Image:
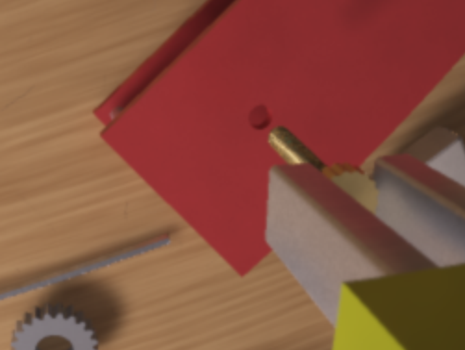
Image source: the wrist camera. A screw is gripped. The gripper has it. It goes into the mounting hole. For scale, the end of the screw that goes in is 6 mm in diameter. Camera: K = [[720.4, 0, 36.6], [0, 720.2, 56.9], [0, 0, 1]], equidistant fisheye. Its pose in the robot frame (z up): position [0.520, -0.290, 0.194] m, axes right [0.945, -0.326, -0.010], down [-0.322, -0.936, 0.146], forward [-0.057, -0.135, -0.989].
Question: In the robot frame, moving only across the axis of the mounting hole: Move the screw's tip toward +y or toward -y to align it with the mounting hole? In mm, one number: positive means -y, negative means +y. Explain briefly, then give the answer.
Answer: Move to the right ≈ 1.6 mm, along [0.95, -0.33, 0.00]
Move toward the bottom of the picture ≈ 0.0 mm, along [-0.33, -0.95, 0.00]
y: 1.6 × -0.33 + 0.0 × -0.95 = -0.5 mm
Final answer: 0.5
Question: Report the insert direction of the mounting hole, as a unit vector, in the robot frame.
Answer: [0.00, 0.00, -1.00]
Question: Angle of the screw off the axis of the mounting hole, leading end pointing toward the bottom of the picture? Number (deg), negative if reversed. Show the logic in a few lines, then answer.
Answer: Leading end at (278, 136)
10 mm back along its center line: (291, 149)
If it were straight, that would be at (291, 147)
The difference has a component of 2.2 px toward the bottom of the picture
At about 4.04 px/mm, that's 2.2 / 4.04 = 0.5 mm
Its rear end leans asin(0.5 / 10) = 3° that way, so its leading end points toward the top of the picture
Final answer: -3
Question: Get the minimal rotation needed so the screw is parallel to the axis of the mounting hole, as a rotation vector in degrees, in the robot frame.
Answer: [-3, 1, 0]
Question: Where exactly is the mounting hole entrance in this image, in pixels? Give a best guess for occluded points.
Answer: (260, 117)
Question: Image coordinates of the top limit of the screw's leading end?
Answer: (279, 125)
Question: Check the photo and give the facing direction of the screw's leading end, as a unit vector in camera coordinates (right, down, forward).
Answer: [0.01, -0.20, 0.98]
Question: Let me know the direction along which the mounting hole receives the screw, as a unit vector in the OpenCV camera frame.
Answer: [0.01, -0.15, 0.99]
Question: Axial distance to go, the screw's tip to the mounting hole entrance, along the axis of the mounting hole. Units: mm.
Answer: 21.7 mm
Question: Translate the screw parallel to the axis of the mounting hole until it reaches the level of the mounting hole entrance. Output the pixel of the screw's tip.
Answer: (255, 117)
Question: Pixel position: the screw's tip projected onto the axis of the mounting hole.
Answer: (284, 136)
